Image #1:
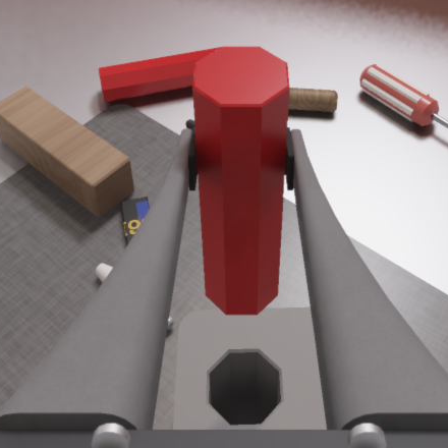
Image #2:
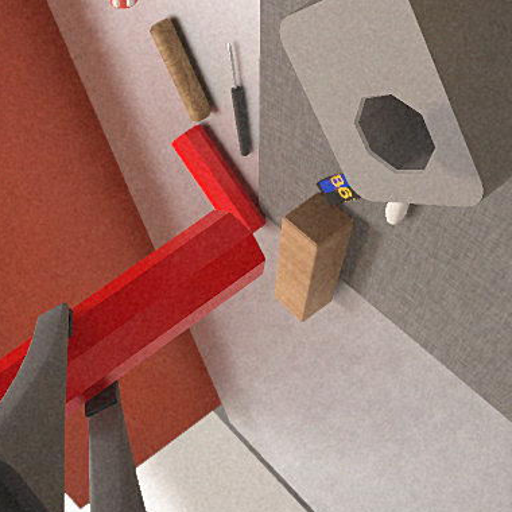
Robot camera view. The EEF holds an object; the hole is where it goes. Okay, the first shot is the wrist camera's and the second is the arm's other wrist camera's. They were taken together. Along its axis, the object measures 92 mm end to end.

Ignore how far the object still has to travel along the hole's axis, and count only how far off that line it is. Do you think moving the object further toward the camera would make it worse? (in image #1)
No

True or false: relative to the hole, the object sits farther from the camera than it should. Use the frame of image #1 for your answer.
True

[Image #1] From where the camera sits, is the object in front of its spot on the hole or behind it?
behind

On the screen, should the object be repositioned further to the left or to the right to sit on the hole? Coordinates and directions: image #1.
It should be repositioned further to the right.

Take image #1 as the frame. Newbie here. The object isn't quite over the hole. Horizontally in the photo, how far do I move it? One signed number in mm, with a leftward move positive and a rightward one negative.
-1.0 mm
